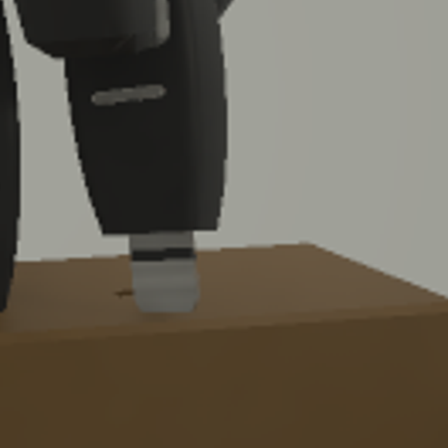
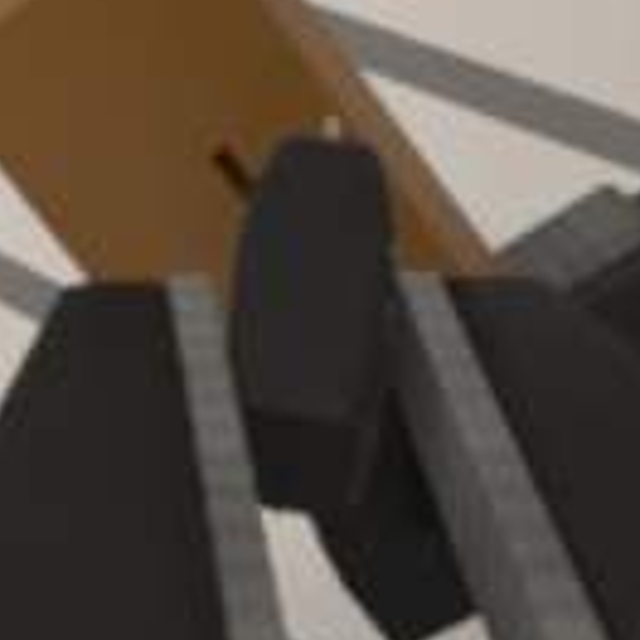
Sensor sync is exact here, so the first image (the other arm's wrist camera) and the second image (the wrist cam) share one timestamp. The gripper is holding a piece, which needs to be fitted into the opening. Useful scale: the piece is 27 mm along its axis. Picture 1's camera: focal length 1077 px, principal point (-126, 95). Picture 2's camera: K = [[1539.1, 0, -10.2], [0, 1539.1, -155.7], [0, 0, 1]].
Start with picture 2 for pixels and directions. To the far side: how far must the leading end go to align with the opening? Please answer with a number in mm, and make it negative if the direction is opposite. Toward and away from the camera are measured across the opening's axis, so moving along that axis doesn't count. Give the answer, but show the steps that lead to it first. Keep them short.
Picture 2: leading end at (332, 138), opening at (237, 177)
Picture 1: leading end at (168, 311), opening at (147, 291)
Let g be the gap along the axis, d the offset away from picture 2's camera, and s the offset to the right in picture 2
s ≈ 6.2 mm
In picture 2 it looks -1.9 mm out along the axis: 0.47 g + 0.88 d - 0.06 s = -1.9
In picture 1 it looks -1.2 mm out along the axis: 0.97 g + 0.03 d - 0.24 s = -1.2
Solving: g = 0.4 mm, d = -1.9 mm
Answer: +1.9
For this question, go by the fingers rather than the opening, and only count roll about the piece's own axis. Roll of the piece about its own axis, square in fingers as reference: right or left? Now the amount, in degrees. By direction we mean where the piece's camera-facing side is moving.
left, 1°
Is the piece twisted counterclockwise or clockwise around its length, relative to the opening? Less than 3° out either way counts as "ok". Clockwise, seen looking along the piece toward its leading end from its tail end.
clockwise
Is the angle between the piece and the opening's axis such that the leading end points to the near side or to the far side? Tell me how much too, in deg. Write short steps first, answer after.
Leading end at (332, 138)
20 mm back along its center line: (305, 355)
If it were straight, that would be at (379, 324)
The difference has a component of 27.4 px to the far side
At about 17.75 px/mm, that's 27.4 / 17.75 = 1.5 mm
Its tail end leans asin(1.5 / 20) = 4° that way, so its leading end points to the near side
Answer: near side, 4°
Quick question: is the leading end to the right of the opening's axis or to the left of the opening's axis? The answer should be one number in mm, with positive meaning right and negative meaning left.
+6.2
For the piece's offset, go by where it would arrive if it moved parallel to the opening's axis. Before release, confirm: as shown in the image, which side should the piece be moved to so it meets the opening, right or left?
Left
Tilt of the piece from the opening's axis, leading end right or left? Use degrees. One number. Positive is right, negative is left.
+11
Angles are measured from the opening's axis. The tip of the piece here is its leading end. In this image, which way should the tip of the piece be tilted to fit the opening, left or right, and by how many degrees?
Left, 11 degrees
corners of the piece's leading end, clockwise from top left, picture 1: (141, 312), (145, 311), (194, 310), (191, 311)
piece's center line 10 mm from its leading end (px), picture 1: (152, 149)
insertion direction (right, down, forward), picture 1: [0.05, 1.00, 0.05]
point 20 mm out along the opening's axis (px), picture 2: (259, 369)
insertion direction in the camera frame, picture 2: [0.10, -0.27, 0.96]
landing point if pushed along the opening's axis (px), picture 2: (332, 135)
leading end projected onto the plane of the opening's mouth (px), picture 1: (168, 316)
